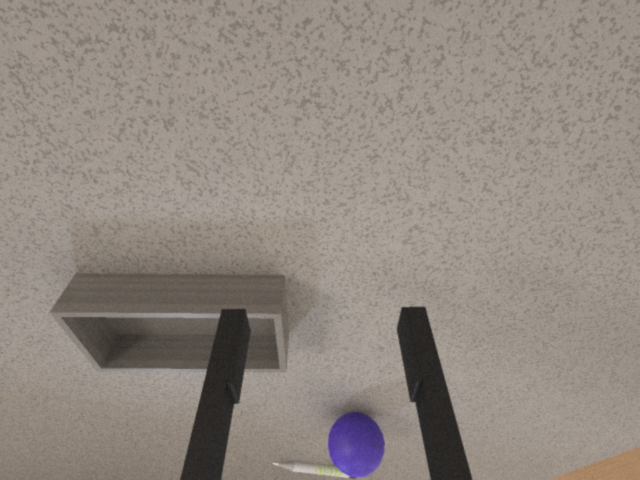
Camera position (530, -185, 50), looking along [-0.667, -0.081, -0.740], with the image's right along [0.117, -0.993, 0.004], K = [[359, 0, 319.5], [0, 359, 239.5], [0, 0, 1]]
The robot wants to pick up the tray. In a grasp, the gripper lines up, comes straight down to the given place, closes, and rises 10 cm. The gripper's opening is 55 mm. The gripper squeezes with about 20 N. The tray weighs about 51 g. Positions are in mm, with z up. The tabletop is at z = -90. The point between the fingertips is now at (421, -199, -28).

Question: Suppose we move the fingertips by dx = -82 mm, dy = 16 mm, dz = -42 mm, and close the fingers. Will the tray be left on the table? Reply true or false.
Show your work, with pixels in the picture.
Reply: Open fingertips: (233, 339) and (325, 338)
Their height above the table: 20 mm
Way in: clear.
The fingers overlap it by 7 mm from their tips.
Width at the pads: 3 mm
Once gripped, the pads press on it head-on.
Weight: about 51 g
Center of mass: (188, 319), 58 mm horizontally from the middle of where it's gripped
The pads can hold that.
Answer: false

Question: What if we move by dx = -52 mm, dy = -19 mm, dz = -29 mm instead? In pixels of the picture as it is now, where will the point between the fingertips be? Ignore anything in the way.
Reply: (347, 333)

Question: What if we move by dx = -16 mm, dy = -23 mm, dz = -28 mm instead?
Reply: (368, 291)

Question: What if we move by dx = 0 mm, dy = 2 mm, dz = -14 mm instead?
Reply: (319, 289)

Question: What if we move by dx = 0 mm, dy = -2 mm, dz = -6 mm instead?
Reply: (328, 305)

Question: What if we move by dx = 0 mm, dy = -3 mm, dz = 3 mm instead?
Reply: (332, 325)

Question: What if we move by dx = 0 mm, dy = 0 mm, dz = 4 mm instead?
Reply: (323, 327)

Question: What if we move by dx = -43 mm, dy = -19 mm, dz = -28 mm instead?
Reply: (349, 324)

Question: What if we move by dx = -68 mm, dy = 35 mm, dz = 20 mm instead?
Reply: (227, 440)
